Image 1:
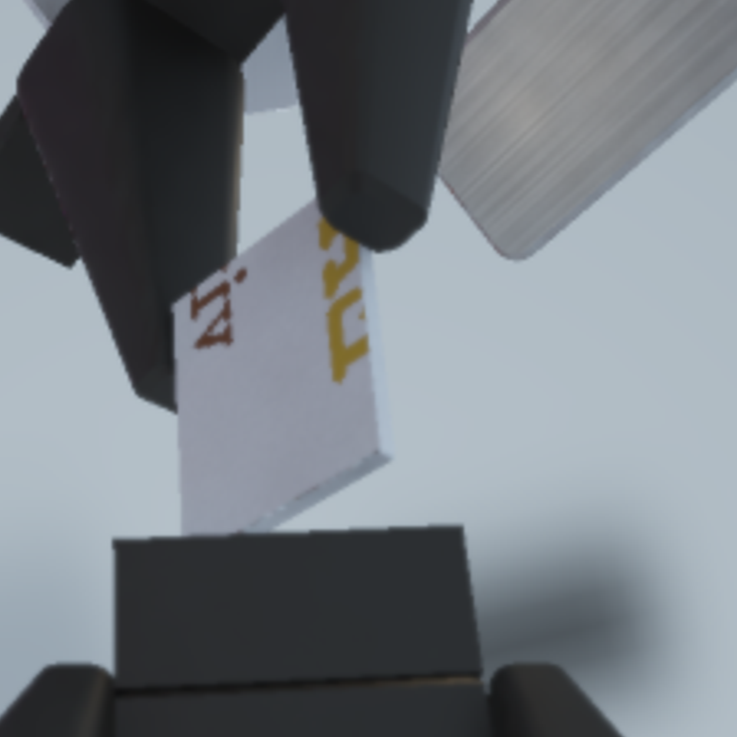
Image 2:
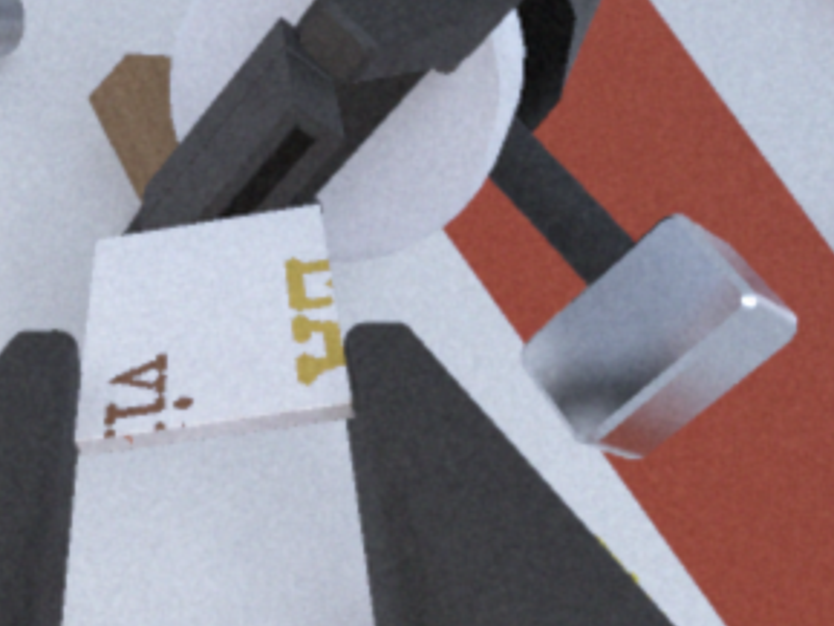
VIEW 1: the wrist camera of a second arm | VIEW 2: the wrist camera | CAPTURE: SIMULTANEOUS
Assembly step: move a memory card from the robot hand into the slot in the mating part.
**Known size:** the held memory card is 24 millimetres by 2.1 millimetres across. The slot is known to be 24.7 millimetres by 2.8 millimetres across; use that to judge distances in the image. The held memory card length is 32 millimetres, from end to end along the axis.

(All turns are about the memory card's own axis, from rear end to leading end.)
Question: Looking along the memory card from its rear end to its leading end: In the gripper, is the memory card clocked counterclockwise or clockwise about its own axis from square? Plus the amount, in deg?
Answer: Counterclockwise, 9°
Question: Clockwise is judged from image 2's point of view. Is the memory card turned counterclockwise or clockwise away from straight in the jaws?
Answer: Counterclockwise
